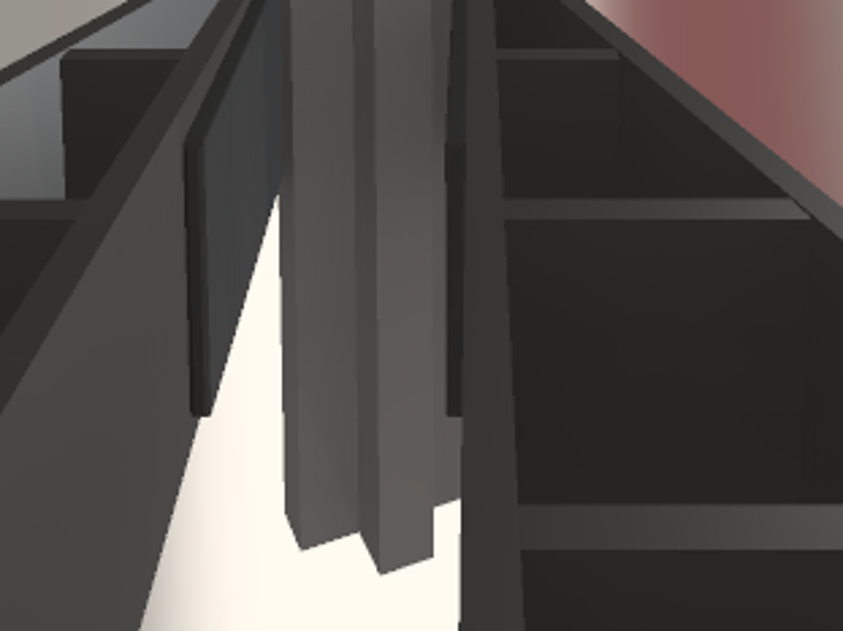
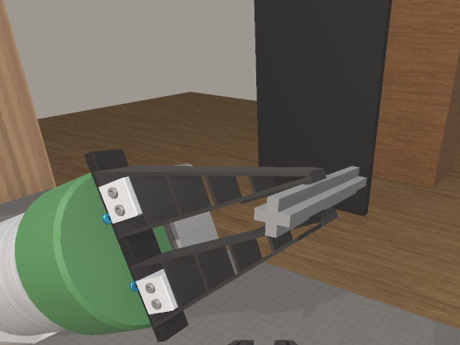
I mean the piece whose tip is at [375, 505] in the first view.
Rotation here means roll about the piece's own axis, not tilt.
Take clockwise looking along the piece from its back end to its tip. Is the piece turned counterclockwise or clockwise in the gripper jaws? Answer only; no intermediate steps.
counterclockwise

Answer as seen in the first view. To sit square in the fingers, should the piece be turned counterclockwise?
no
